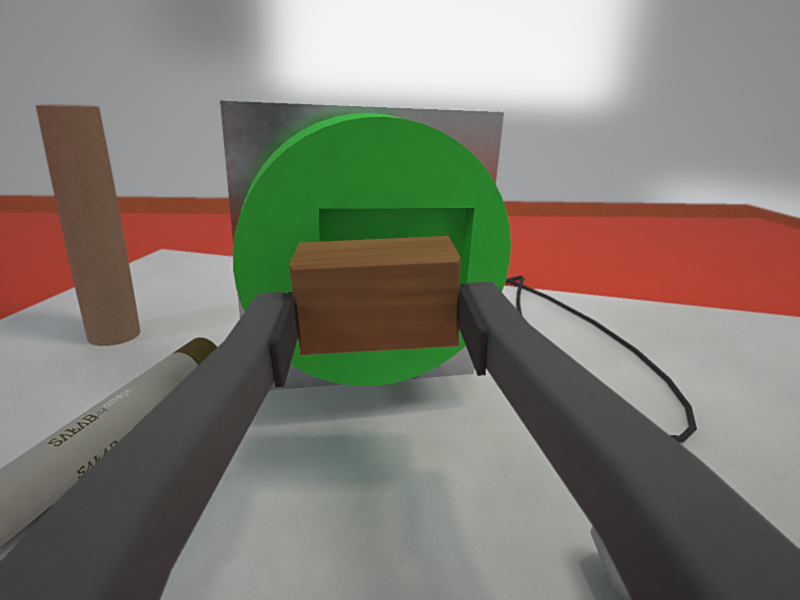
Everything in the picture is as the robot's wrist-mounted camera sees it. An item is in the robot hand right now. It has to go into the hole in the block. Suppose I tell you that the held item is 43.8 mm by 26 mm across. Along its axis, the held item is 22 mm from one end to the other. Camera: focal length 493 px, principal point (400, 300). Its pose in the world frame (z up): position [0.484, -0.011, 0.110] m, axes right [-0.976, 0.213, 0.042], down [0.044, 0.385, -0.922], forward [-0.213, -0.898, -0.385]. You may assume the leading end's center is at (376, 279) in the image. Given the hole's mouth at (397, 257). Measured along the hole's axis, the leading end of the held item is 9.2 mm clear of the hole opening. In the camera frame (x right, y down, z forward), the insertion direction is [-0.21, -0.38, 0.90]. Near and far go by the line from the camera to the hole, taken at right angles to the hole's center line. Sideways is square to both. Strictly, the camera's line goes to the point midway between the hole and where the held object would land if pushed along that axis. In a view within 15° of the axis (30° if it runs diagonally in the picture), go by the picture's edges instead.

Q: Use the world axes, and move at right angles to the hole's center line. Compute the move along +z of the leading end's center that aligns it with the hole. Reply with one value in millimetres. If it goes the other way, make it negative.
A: 4.1

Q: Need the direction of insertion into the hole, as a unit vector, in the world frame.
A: [0.00, -1.00, 0.00]

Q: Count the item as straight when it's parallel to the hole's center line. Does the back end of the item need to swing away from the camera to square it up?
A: Yes

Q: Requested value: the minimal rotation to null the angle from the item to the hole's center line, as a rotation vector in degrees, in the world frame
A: [0, 0, 9]

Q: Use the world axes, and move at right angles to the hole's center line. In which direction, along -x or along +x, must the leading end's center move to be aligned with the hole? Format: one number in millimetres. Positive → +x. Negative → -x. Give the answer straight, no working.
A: -8.3

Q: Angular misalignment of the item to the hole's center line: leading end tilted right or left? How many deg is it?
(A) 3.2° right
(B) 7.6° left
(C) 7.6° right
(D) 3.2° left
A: C

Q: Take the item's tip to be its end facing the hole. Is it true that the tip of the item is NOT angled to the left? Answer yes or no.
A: yes

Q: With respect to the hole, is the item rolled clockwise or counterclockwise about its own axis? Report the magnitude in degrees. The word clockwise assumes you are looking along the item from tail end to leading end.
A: 4.1° counterclockwise

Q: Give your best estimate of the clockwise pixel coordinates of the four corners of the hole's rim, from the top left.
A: (318, 208), (474, 207), (465, 298), (320, 305)

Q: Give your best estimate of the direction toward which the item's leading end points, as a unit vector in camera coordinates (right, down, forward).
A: [-0.06, -0.39, 0.92]

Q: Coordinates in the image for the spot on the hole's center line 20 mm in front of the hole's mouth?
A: (411, 278)

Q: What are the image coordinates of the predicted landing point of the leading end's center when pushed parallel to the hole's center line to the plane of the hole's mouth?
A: (371, 269)

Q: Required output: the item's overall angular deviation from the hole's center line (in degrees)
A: 8.8
